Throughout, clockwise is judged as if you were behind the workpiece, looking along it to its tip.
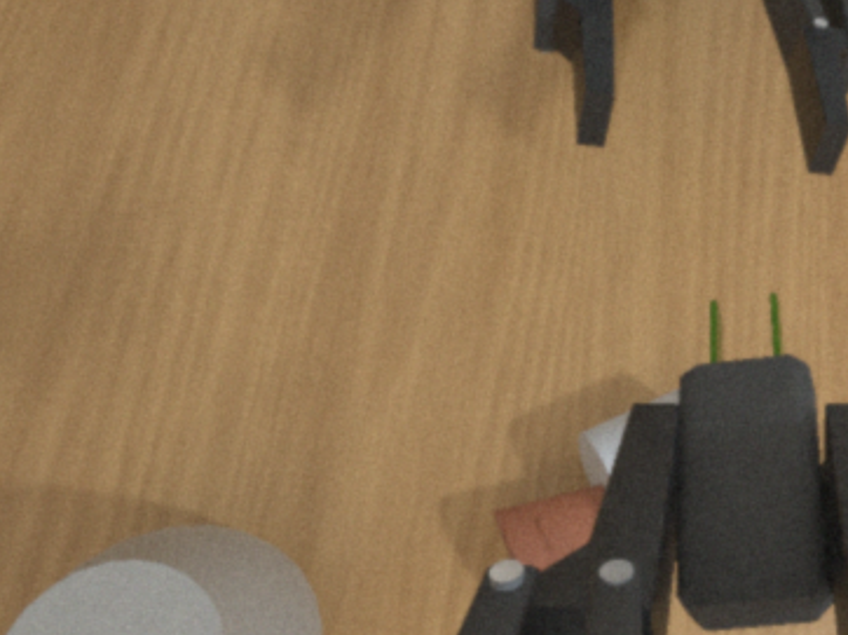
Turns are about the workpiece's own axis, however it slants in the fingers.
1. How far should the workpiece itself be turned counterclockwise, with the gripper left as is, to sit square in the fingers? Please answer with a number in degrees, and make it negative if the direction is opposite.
-9

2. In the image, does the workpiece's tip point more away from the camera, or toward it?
away
